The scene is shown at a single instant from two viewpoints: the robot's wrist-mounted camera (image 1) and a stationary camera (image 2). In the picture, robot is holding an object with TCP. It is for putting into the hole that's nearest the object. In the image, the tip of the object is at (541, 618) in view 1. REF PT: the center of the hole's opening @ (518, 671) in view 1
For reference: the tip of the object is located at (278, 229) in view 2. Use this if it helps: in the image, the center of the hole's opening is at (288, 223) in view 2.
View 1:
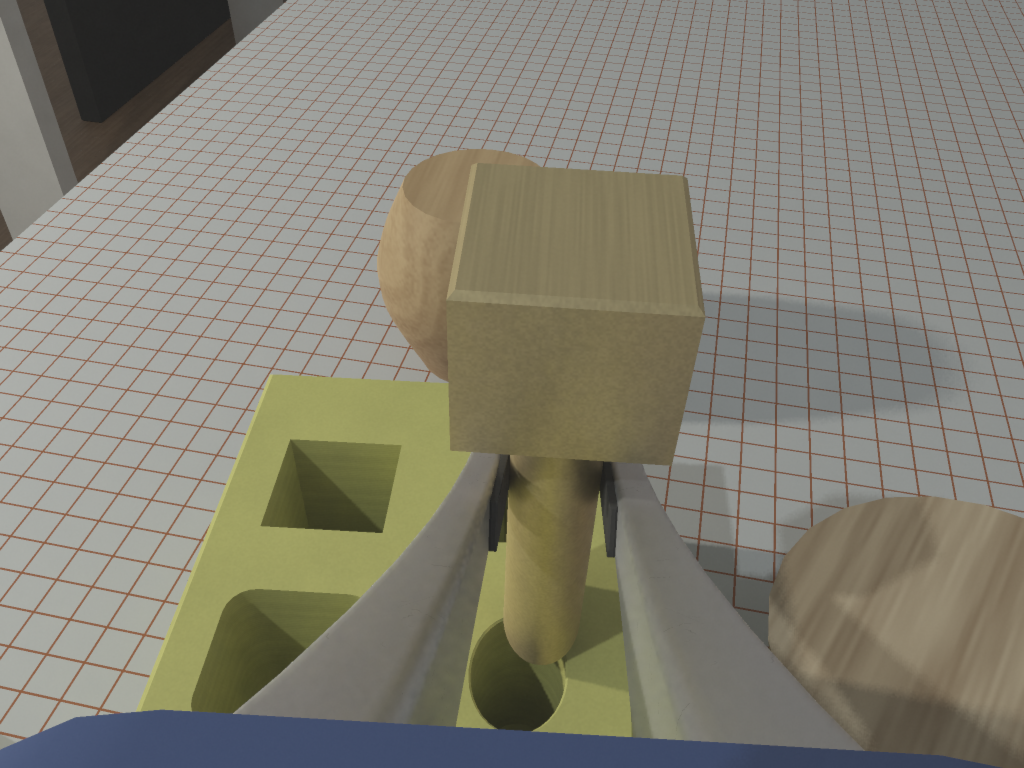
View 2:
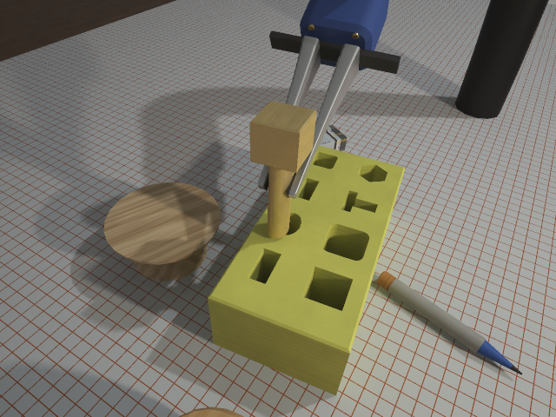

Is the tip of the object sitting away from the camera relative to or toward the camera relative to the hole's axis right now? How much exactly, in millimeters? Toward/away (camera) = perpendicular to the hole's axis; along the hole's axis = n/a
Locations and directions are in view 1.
Away, 12 mm
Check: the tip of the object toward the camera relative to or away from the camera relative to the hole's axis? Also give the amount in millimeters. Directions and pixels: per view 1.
Away, 12 mm
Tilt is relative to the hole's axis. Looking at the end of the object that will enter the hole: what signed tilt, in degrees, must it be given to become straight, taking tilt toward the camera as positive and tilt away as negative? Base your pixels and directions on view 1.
2°
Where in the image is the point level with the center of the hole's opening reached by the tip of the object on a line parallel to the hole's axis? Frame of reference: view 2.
(278, 231)
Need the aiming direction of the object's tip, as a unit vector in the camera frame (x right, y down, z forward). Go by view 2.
[-0.03, 0.77, 0.64]
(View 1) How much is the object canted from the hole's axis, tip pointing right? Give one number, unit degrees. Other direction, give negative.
-1
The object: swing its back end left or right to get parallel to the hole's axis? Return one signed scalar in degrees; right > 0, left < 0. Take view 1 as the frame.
-1
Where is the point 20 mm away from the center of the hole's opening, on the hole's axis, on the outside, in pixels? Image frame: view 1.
(519, 613)
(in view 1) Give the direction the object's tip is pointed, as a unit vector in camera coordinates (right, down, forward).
[-0.03, 0.72, 0.70]
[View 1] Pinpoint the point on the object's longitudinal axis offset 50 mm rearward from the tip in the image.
(556, 461)
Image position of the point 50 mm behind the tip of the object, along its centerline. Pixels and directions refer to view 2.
(280, 177)
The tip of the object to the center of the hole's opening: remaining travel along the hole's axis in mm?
2 mm
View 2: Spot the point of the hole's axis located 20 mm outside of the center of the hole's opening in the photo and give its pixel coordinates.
(290, 204)
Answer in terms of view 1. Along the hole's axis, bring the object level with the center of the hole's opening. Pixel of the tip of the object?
(541, 622)
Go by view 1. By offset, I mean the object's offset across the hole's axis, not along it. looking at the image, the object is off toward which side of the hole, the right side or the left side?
the right side
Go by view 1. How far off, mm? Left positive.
-4 mm
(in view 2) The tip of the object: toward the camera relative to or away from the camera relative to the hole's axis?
Toward
